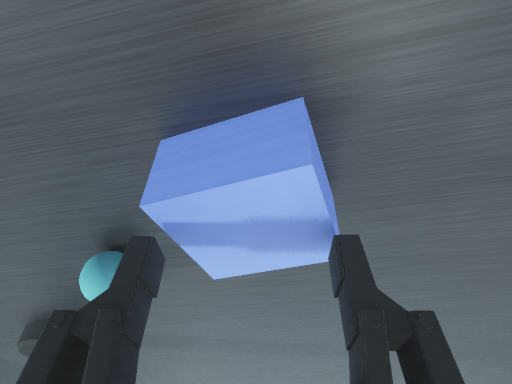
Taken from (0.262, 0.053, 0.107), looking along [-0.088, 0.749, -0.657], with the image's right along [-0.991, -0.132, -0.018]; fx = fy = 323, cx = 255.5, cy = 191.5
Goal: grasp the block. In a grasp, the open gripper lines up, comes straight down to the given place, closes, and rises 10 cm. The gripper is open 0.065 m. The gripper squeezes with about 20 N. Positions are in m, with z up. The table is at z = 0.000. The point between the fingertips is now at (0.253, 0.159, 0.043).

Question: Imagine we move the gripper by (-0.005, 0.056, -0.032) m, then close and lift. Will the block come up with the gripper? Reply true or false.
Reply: false

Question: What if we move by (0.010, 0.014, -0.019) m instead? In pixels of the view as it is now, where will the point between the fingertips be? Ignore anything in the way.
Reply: (220, 224)

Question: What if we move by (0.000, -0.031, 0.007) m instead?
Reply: (254, 213)

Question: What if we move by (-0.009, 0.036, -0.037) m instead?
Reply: (256, 224)

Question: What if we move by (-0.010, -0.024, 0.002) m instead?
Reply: (281, 216)

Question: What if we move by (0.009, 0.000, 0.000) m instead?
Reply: (220, 245)

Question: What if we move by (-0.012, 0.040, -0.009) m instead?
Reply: (261, 275)

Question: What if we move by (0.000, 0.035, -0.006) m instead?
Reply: (237, 274)
